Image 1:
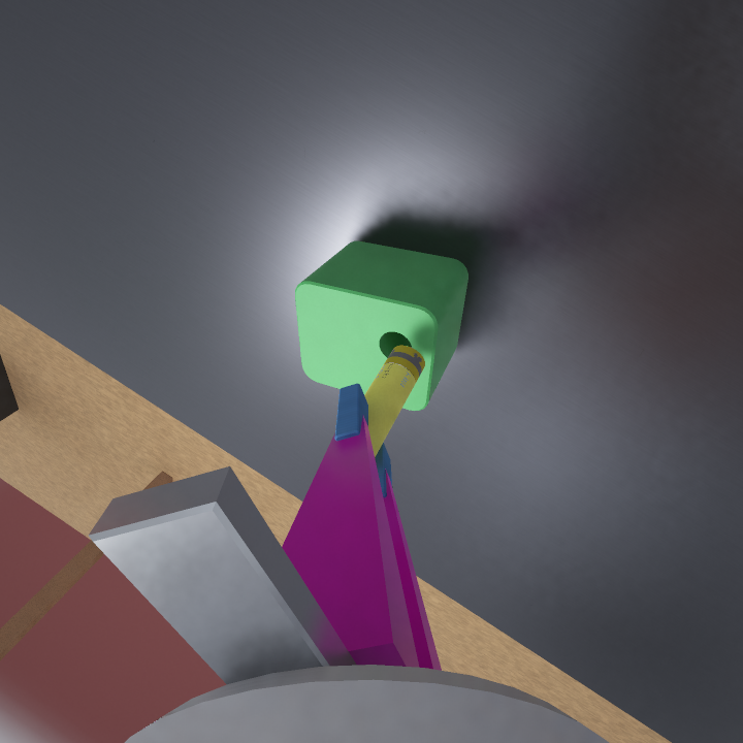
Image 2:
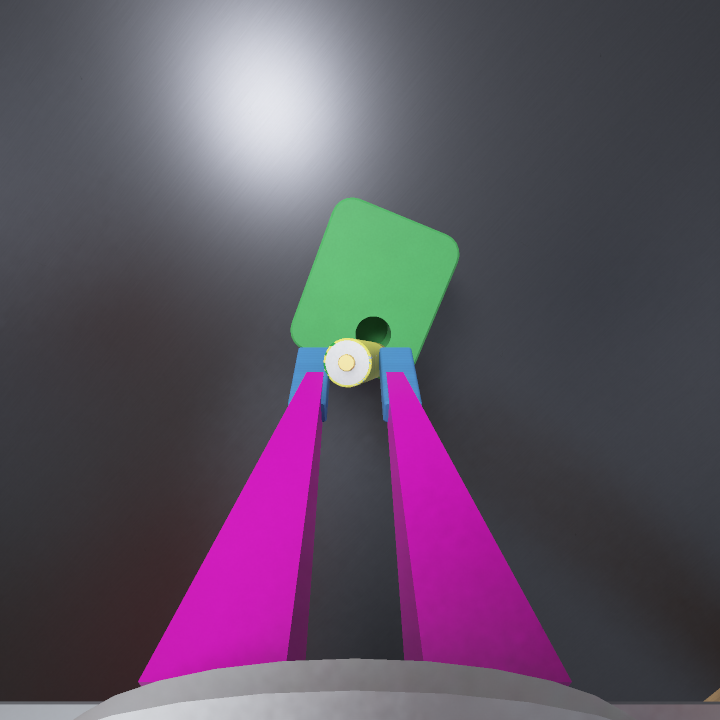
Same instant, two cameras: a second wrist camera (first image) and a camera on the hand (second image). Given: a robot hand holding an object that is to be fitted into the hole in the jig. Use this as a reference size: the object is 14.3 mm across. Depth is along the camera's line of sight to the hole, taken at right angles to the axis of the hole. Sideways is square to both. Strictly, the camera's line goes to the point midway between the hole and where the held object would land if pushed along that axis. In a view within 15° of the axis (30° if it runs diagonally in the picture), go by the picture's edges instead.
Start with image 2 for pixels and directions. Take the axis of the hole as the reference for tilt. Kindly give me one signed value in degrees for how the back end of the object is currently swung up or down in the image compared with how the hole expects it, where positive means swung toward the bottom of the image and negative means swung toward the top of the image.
-8°
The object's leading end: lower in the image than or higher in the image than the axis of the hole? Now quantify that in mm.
Lower, 9.5 mm
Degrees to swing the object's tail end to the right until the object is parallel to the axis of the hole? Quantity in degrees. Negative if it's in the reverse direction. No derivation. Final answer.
11
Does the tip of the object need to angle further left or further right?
Further left
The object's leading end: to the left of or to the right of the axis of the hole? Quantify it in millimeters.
Left, 0.4 mm
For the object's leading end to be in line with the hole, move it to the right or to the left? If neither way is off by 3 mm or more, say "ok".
ok
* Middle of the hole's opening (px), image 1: (395, 347)
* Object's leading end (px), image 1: (408, 358)
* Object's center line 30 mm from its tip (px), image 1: (375, 415)
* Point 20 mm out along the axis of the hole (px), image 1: (376, 373)
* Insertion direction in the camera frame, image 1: [0.41, -0.57, 0.71]
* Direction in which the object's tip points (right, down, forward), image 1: [0.45, -0.71, 0.53]
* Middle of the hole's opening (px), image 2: (373, 334)
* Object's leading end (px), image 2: (372, 360)
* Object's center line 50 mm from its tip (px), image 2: (347, 362)
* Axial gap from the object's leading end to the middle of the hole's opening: 8.9 mm
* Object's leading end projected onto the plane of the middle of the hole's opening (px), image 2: (372, 356)
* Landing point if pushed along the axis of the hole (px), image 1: (416, 346)
